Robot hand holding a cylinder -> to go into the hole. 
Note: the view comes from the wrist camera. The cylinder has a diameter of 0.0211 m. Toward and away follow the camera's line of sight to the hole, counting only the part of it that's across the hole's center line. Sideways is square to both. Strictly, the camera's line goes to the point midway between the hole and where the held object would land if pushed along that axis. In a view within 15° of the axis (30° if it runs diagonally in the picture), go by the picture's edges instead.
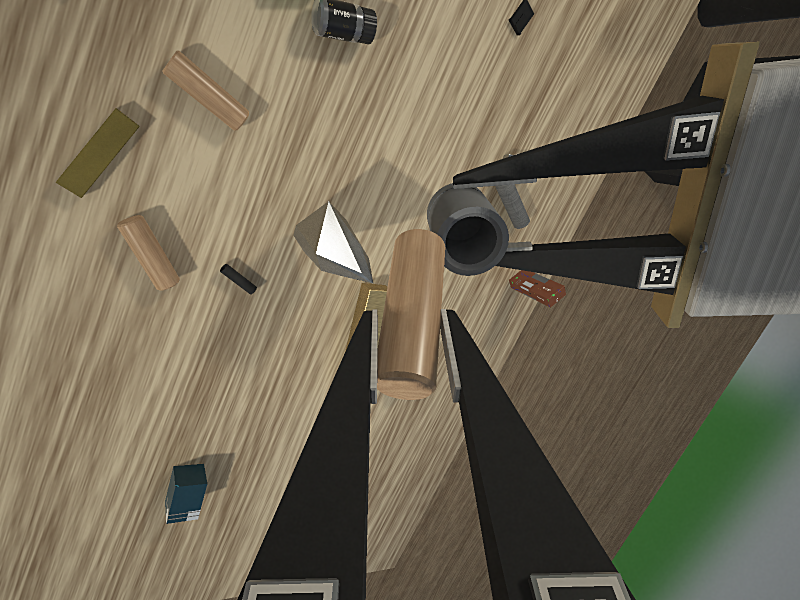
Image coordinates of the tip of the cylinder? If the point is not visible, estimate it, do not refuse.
(419, 244)
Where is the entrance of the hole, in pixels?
(472, 242)
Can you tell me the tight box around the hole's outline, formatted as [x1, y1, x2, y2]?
[446, 217, 497, 266]
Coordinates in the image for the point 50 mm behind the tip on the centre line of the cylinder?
(408, 351)
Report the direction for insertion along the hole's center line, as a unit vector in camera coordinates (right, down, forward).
[-0.02, -0.50, 0.87]
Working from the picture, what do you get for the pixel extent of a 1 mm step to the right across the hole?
2.4
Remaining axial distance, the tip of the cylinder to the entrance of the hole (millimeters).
5.4 mm
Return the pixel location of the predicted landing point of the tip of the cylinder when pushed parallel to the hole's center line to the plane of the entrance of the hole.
(419, 240)
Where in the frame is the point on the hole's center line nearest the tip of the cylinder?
(474, 247)
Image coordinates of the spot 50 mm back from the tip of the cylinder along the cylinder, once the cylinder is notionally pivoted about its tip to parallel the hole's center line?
(432, 305)
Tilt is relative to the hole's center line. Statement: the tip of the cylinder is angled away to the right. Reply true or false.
true
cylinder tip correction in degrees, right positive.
-16
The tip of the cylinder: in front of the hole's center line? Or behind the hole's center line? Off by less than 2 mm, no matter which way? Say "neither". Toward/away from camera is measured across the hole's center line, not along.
in front
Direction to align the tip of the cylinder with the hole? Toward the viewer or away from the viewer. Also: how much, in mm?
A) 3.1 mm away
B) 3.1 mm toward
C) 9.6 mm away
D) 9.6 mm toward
C
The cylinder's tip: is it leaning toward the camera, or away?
toward
